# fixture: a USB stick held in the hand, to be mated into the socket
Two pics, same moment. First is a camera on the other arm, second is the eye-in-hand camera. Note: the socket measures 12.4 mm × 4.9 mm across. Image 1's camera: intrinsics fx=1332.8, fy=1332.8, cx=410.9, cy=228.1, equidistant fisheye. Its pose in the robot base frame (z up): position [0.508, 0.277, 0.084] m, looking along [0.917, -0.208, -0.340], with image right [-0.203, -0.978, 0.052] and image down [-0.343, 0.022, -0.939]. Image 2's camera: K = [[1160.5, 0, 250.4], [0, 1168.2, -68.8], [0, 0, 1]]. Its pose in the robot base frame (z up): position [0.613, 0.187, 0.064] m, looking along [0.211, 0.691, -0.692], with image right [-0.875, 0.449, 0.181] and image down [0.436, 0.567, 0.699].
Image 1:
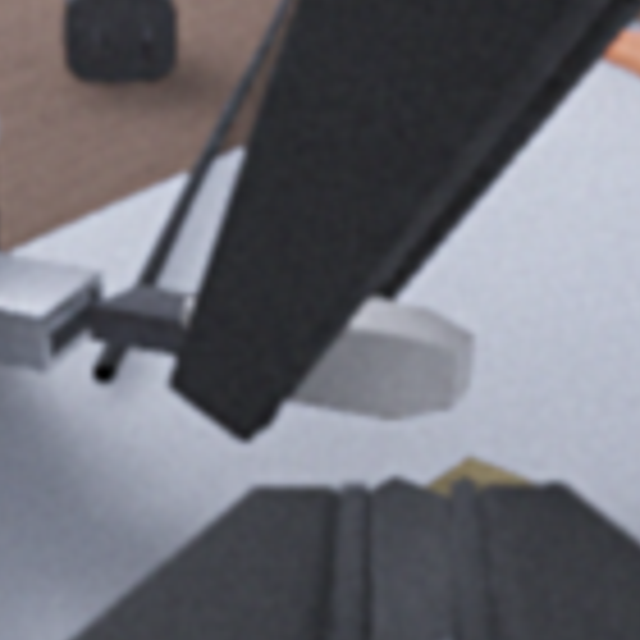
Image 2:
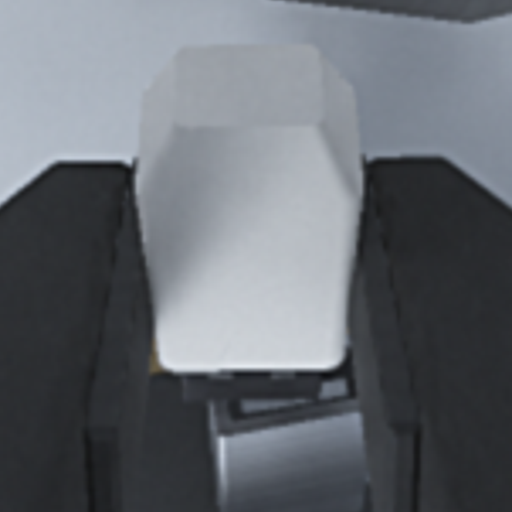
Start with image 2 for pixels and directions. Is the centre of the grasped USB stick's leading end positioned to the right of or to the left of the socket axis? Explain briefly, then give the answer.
Tip at (251, 376), socket at (292, 382)
Gap along the axis ≈ 3.1 mm
Pushed straight in, it lands at (252, 391)
Its miss has a component of 40.1 px left
Scale that way ≈ 11.03 px/mm
Offset = 40.1 / 11.03 = 3.6 mm
Final answer: left
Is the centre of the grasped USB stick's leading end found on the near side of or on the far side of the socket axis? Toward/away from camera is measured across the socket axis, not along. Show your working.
Image 2: tip at (251, 376), socket at (292, 382)
Image 1: tip at (113, 311), socket at (75, 320)
Let g be the gap along the axis, d the offset away from image 2's camera, and s the offset to the right in image 2
s ≈ -3.6 mm
In image 2 it looks 0.3 mm out along the axis: 0.4 g + 0.92 d + 0.04 s = 0.3
In image 1 it looks 4.2 mm out along the axis: 0.89 g + 0.12 d - 0.44 s = 4.2
Solving: g = 3.1 mm, d = -0.8 mm
Final answer: near side
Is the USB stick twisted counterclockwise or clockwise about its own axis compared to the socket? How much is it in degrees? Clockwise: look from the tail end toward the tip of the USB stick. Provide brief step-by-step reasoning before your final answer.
Across its tip, its midline runs from (184, 377) to (319, 375)
Matched to the socket, that would run from (184, 388) to (318, 364)
So it's rolled about 10° clockwise
Final answer: clockwise, 10°
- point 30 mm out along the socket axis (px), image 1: (319, 363)
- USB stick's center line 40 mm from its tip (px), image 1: (444, 368)
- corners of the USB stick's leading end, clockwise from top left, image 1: (90, 303), (136, 283), (134, 319), (88, 341)
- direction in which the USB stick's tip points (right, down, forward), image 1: [-0.96, -0.14, 0.23]
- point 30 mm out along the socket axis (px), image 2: (300, 204)
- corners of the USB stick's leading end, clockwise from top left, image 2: (184, 352), (318, 350), (321, 401), (183, 403)
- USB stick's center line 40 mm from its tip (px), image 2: (248, 105)
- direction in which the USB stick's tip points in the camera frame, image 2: [0.01, 0.70, 0.71]
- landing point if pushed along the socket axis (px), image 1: (90, 307)
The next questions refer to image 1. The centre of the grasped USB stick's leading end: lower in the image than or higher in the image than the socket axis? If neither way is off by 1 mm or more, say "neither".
higher
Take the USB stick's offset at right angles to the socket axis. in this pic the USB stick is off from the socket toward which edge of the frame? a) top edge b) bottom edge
a
